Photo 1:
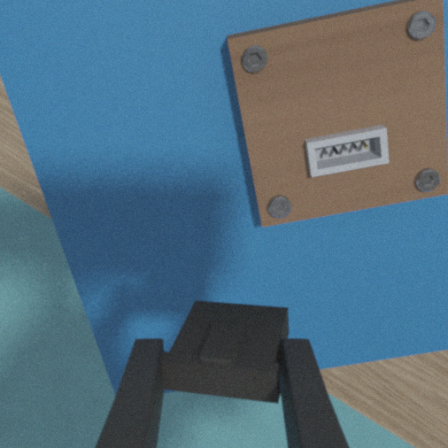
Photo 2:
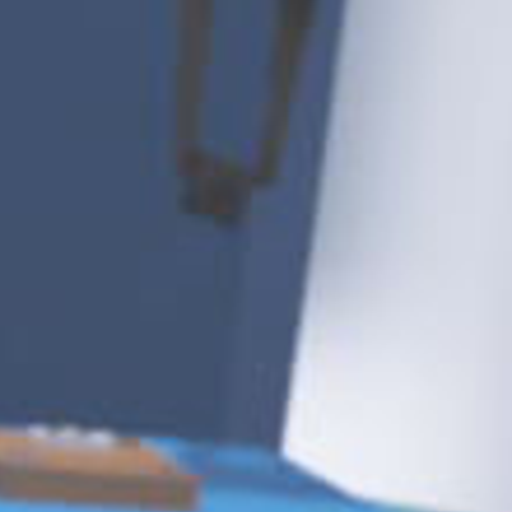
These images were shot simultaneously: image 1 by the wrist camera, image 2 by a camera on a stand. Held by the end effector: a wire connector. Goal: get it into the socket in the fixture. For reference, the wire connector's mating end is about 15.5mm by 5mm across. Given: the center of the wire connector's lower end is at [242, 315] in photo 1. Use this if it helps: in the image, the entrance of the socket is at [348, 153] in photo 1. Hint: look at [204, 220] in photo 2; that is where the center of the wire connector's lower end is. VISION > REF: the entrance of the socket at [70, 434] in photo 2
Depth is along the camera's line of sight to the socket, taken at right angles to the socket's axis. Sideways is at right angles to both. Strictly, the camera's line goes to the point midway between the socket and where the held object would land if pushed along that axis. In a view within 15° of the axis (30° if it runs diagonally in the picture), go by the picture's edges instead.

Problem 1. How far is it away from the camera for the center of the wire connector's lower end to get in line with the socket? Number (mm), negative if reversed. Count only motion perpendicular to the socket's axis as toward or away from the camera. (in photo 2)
-13

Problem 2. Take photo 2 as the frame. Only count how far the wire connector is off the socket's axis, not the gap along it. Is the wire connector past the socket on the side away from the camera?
Yes

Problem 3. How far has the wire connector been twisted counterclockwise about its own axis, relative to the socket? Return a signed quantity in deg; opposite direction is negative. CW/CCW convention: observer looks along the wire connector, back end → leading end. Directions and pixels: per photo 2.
-6

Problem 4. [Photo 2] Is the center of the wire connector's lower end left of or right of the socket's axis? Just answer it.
right

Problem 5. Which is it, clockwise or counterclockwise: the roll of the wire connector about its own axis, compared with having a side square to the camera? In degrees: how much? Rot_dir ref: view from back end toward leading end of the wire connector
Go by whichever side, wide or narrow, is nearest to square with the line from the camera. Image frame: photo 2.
Hard to tell from this view: probably between 18° clockwise and 18° counterclockwise. I'd look again from closer, or from another side.

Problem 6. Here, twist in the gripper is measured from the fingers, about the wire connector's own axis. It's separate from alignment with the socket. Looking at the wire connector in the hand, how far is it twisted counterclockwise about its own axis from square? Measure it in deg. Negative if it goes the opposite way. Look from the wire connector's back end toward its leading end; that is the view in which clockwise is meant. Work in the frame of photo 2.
5

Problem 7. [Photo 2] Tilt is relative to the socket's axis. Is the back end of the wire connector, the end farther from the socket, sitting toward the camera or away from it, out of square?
Away from it

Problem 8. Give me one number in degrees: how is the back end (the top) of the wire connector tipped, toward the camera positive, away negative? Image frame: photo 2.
-5°

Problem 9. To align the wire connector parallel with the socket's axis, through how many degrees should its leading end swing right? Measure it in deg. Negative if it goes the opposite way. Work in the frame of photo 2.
14

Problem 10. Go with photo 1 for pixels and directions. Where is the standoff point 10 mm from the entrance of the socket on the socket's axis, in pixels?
[357, 166]

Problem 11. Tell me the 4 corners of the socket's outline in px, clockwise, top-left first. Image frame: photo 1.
[314, 148], [379, 136], [381, 157], [317, 169]

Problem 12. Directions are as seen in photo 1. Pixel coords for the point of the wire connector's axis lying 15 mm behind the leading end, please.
[218, 378]

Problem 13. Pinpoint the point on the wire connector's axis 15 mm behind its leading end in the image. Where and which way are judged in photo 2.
[226, 162]

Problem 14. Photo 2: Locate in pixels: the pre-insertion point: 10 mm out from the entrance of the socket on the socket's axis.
[75, 394]

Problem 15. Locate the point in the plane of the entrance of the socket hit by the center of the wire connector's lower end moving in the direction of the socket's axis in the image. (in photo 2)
[176, 439]

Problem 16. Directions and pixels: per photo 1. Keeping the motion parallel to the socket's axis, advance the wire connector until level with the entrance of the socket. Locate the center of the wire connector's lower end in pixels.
[235, 191]

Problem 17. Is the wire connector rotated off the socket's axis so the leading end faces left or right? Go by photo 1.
right

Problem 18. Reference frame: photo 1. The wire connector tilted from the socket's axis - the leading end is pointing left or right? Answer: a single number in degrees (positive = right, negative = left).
15
